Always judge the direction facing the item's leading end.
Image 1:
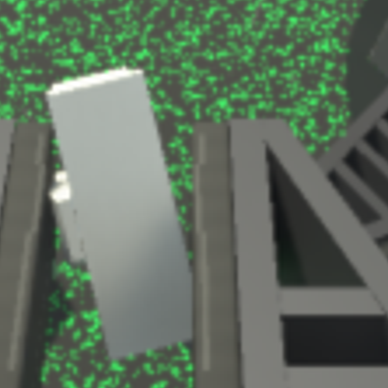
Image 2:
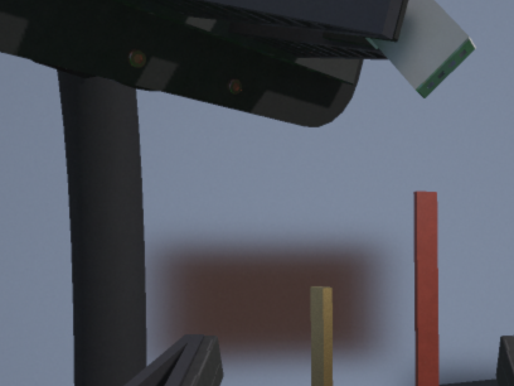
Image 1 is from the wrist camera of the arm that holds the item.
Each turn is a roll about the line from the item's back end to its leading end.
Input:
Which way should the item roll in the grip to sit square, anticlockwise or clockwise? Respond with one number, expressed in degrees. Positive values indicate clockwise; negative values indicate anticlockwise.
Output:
-14
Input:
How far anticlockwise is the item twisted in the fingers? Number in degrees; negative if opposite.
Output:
-14
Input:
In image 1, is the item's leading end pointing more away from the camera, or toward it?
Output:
away
